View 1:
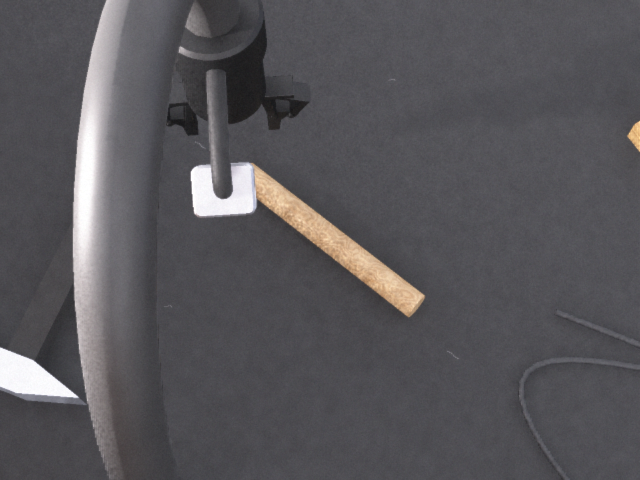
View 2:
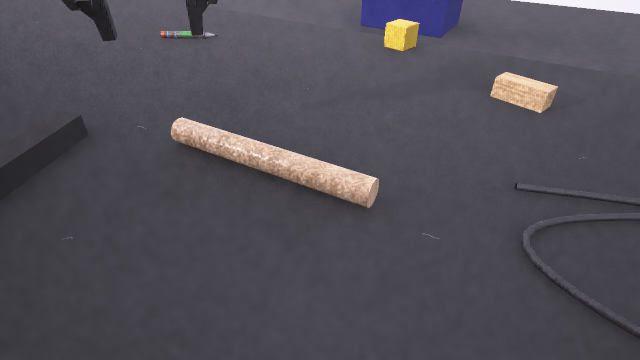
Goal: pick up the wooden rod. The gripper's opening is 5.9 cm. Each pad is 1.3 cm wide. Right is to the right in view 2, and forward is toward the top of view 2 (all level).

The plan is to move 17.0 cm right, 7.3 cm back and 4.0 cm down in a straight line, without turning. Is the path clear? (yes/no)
yes
